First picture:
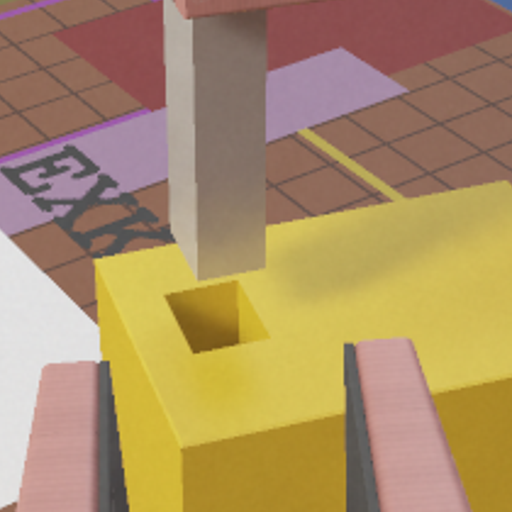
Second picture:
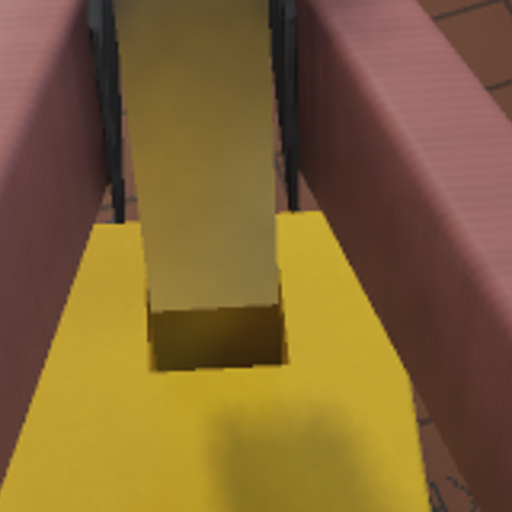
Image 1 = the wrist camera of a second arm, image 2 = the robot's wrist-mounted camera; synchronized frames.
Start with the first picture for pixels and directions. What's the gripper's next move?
It's lined up and straight, so guide it straight in.
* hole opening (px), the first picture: (216, 316)
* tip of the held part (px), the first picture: (216, 249)
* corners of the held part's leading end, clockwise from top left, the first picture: (170, 230), (235, 218), (265, 268), (197, 281)
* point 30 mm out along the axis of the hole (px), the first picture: (210, 80)
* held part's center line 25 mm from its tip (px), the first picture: (214, 44)
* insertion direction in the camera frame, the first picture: [0.05, 0.82, 0.57]
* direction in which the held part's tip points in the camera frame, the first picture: [0.04, 0.82, 0.57]
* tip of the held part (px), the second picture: (211, 265)
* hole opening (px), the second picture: (215, 319)
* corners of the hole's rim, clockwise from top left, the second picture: (144, 276), (279, 268), (289, 365), (149, 373)
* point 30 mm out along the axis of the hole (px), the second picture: (199, 110)
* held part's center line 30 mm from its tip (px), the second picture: (194, 41)
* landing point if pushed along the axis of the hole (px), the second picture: (215, 322)
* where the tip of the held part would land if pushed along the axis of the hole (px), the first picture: (218, 315)
